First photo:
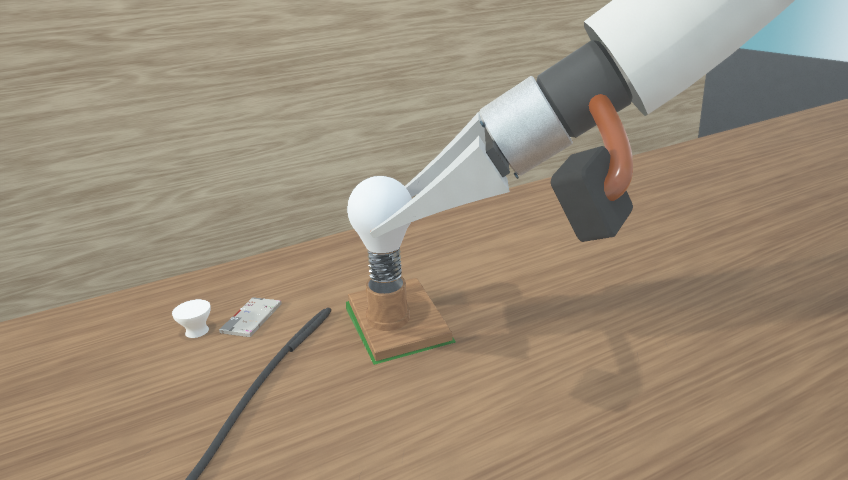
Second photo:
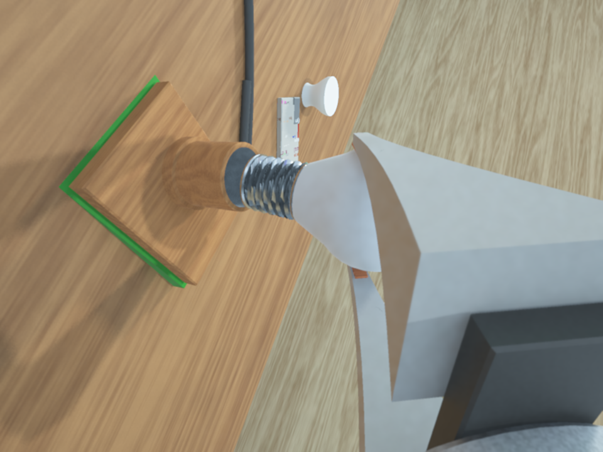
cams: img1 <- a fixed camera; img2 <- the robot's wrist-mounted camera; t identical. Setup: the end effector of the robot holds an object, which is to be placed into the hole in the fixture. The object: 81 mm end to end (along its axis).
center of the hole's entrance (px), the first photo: [385, 283]
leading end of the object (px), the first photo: [385, 276]
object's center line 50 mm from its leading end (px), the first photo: [381, 217]
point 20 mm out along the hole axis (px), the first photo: [384, 262]
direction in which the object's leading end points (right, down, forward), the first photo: [0.05, 0.92, 0.39]
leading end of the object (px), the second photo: [254, 181]
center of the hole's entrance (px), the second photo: [244, 177]
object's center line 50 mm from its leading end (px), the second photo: [360, 205]
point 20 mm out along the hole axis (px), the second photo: [281, 180]
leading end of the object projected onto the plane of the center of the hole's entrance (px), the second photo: [244, 180]
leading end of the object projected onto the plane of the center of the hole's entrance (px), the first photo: [386, 282]
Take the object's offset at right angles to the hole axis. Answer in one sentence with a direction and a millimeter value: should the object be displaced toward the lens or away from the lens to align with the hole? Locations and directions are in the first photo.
It should be displaced 1.3 mm toward the lens.
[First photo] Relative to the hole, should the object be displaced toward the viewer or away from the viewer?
Toward the viewer
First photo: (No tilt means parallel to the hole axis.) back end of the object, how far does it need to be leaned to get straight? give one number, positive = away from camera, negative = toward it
-9°
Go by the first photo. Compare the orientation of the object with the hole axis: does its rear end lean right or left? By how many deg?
0 deg
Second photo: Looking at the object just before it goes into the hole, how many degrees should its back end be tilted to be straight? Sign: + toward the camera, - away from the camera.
+5°
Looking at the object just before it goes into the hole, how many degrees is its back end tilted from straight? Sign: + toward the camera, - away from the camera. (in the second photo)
-5°
